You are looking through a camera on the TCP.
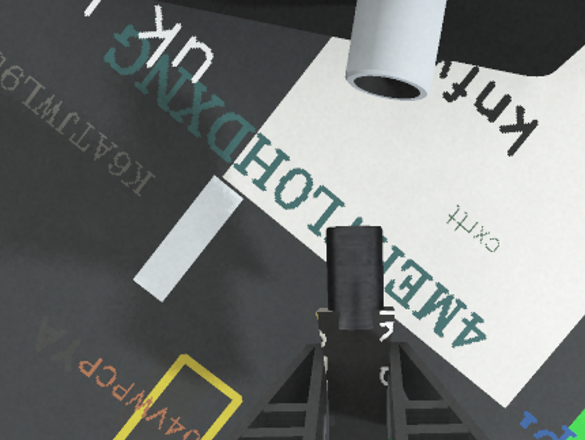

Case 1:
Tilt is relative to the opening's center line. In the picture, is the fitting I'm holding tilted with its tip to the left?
Yes
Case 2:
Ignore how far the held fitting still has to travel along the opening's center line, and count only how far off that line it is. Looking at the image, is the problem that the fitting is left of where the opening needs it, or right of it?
It's left of it.
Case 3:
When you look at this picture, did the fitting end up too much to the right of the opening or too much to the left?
left
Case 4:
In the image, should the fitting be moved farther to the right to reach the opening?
Yes
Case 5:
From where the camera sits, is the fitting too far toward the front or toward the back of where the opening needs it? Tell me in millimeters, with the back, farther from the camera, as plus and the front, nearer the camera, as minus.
+9.6 mm
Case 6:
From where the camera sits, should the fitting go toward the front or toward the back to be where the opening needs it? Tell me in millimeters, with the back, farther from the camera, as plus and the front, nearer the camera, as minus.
-9.6 mm
